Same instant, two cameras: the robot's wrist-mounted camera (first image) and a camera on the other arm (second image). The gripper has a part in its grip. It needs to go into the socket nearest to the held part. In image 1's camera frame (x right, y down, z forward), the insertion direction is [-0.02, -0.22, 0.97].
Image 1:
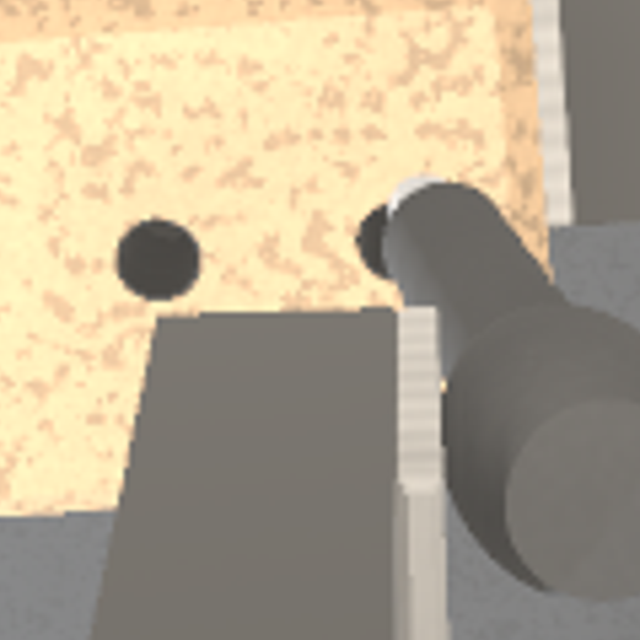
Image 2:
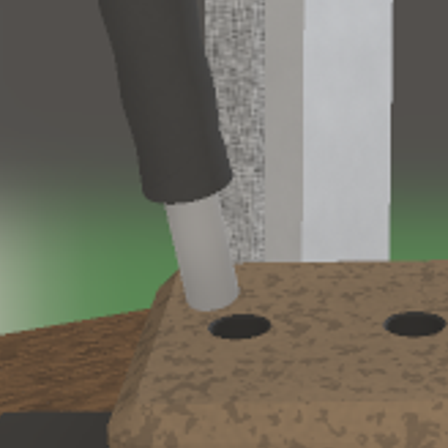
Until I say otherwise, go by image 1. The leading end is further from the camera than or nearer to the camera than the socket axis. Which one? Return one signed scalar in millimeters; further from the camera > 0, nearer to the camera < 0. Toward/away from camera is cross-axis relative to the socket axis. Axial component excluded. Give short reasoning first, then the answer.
Image 1: leading end at [423, 208], socket at [400, 241]
Image 2: leading end at [213, 297], socket at [239, 326]
Let g be the gap along the axis, d the offset away from image 1's camera, and s the offset to the right in image 1
s ≈ 1.5 mm
In image 1 it looks -2.1 mm out along the axis: 0.34 g + 0.94 d - 0.01 s = -2.1
In image 2 it looks 2.7 mm out along the axis: 0.92 g + 0.39 d + 0.07 s = 2.7
Solving: g = 4.4 mm, d = -3.8 mm
So: -3.8
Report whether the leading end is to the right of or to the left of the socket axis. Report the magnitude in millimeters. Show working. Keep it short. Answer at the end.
Leading end at [423, 208], socket at [400, 241]
Gap along the axis ≈ 4.5 mm
Pushed straight in, it lands at [422, 186]
Its miss has a component of 23.0 px to the right
Scale that way ≈ 14.96 px/mm
Offset = 23.0 / 14.96 = 1.5 mm
So: right, 1.5 mm
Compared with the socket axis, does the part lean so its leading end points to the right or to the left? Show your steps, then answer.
Leading end at [423, 208]
50 mm back along its center line: [544, 401]
If it were straight, that would be at [429, 545]
The difference has a component of 115.6 px to the right
At about 20.11 px/mm, that's 115.6 / 20.11 = 5.7 mm
Its rear end leans asin(5.7 / 50) = 7° that way, so its leading end points to the left
So: left
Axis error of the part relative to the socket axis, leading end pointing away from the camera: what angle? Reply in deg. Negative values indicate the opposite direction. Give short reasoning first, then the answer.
Leading end at [423, 208]
50 mm back along its center line: [544, 401]
If it were straight, that would be at [429, 545]
The difference has a component of 134.9 px nearer to the camera
At about 18.71 px/mm, that's 134.9 / 18.71 = 7.2 mm
Its rear end leans asin(7.2 / 50) = 8° that way, so its leading end points further from the camera
So: 8
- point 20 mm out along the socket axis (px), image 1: [399, 355]
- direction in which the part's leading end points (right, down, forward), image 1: [-0.14, -0.08, 0.99]
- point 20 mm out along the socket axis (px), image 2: [229, 119]
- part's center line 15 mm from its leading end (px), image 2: [180, 147]
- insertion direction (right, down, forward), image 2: [0.02, 0.95, 0.32]
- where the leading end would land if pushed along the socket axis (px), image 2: [216, 343]
